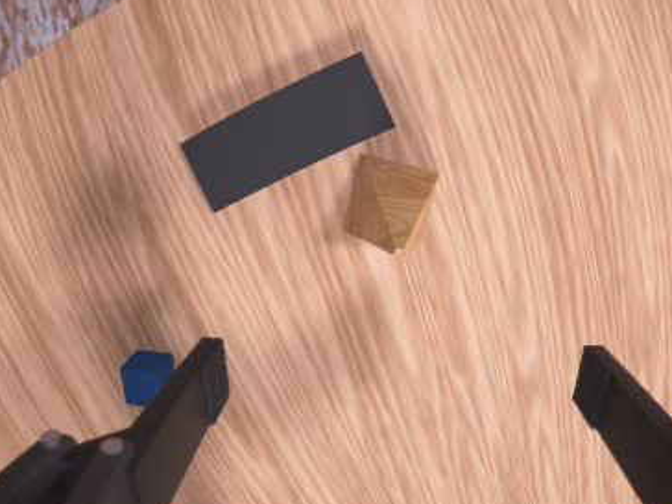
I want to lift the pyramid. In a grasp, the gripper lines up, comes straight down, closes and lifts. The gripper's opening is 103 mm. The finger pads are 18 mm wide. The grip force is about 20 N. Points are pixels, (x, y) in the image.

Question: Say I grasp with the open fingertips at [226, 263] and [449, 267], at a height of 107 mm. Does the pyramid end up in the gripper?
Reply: No.
